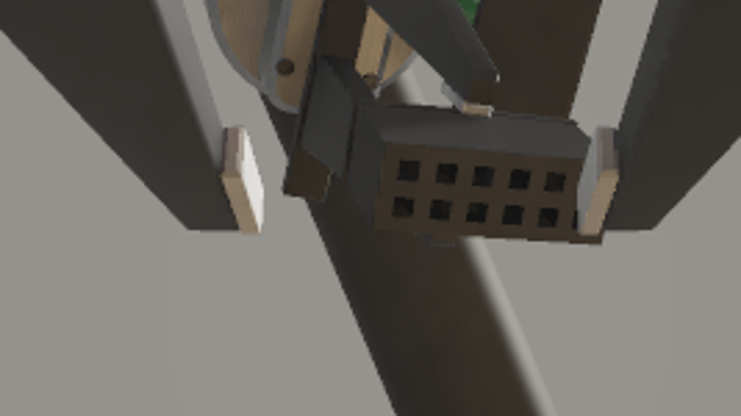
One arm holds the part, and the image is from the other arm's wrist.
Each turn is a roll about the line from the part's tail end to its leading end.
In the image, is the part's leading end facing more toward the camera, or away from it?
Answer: toward

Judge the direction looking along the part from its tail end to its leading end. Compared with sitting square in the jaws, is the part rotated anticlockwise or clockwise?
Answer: clockwise
